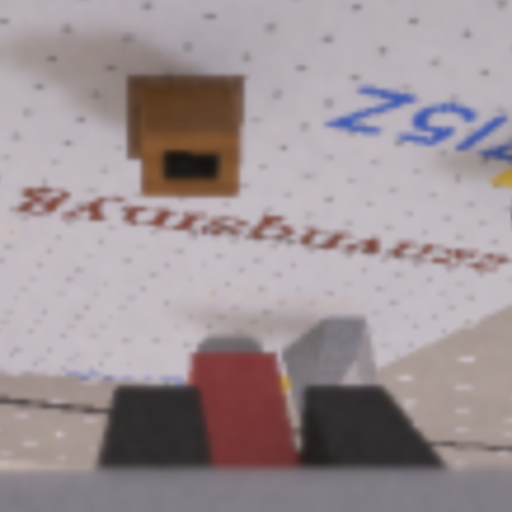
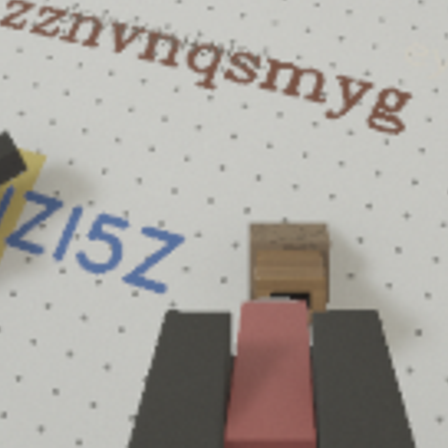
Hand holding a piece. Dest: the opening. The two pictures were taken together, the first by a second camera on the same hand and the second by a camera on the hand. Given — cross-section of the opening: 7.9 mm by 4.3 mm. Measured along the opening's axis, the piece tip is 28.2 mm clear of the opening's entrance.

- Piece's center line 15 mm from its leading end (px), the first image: [238, 421]
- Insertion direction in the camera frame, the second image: [0.02, -0.15, 0.99]
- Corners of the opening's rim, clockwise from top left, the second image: [270, 291], [310, 291], [310, 311], [270, 311]
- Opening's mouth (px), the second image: [290, 301]
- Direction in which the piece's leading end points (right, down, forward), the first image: [-0.01, -0.62, 0.79]
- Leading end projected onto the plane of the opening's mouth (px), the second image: [273, 251]
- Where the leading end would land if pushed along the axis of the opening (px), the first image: [212, 231]
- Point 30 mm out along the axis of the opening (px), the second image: [294, 367]
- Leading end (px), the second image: [274, 305]
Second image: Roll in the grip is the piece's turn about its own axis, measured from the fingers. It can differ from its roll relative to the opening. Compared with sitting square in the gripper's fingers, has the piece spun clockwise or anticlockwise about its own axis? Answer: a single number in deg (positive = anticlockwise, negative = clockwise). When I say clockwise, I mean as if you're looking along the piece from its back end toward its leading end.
0
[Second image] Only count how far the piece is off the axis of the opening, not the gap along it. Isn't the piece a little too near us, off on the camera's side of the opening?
Yes
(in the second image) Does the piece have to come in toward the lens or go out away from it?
out
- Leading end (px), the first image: [227, 343]
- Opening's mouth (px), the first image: [191, 165]
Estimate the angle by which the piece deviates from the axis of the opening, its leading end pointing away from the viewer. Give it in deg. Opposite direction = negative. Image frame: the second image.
0
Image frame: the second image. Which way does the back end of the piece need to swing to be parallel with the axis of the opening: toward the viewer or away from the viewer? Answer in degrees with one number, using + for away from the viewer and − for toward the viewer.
0
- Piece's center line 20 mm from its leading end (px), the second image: [273, 357]
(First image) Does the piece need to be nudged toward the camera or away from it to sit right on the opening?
Toward it
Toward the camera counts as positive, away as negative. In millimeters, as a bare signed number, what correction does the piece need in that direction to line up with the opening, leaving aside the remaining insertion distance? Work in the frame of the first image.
10.7
